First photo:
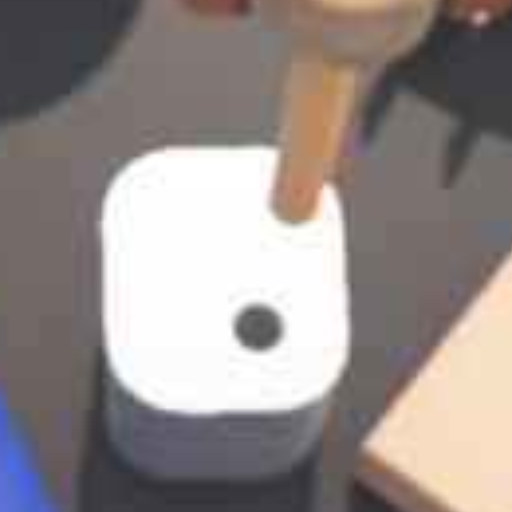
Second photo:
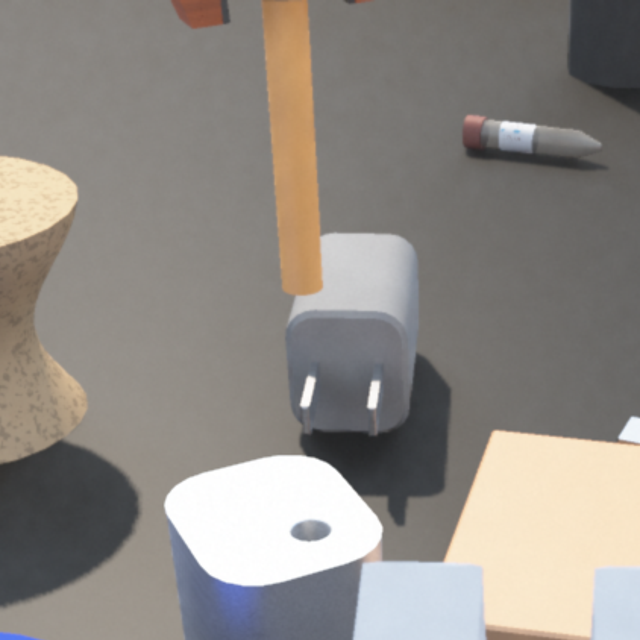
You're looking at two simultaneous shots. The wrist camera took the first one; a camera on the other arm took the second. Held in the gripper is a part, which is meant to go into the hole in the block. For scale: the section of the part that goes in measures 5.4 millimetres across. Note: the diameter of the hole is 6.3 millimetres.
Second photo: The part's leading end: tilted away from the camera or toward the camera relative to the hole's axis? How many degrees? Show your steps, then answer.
Leading end at [302, 287]
30 mm back along its center line: [288, 56]
If it were straight, that would be at [287, 56]
The difference has a component of 0.1 px away from the camera
At about 2.32 px/mm, that's 0.1 / 2.32 = 0.0 mm
Its upper end leans asin(0.0 / 30) = 0° that way
Answer: 0°
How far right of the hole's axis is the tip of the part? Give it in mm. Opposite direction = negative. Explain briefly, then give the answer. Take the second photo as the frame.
Leading end at [302, 287], hole at [310, 530]
Gap along the axis ≈ 41.4 mm
Pushed straight in, it lands at [320, 542]
Its miss has a component of 8.4 px right
Scale that way ≈ 6.63 px/mm
Offset = 8.4 / 6.63 = 1.3 mm
Answer: 1.3
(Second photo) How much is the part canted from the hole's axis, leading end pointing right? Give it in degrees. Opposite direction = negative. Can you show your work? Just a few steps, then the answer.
Leading end at [302, 287]
30 mm back along its center line: [288, 56]
If it were straight, that would be at [287, 56]
The difference has a component of 1.0 px right
At about 8.31 px/mm, that's 1.0 / 8.31 = 0.1 mm
Its upper end leans asin(0.1 / 30) = 0° that way
Answer: 0
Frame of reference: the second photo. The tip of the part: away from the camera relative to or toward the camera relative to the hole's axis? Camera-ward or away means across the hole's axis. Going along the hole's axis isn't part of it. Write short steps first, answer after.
The second photo: leading end at [302, 287], hole at [310, 530]
The first photo: leading end at [293, 202], hole at [258, 327]
Let g be the gap along the axis, d the offset away from the second photo's camera, and s the offset to the right in the second photo
s ≈ 1.3 mm
In the second photo it looks 32.5 mm out along the axis: 0.83 g + 0.55 d = 32.5
In the first photo it looks 12.4 mm out along the axis: 0.38 g + 0.92 d - 0.11 s = 12.4
Solving: g = 41.5 mm, d = -3.5 mm
Answer: toward
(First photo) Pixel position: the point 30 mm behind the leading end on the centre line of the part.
[331, 41]
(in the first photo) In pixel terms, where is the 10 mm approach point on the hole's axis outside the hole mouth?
[265, 293]
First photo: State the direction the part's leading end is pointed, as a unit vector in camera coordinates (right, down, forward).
[-0.05, 0.30, 0.95]
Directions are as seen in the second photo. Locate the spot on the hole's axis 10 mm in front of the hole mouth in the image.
[306, 474]
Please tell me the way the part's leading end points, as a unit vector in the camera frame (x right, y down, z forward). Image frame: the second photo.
[-0.02, 0.81, 0.58]
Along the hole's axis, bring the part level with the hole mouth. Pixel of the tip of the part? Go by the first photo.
[259, 357]
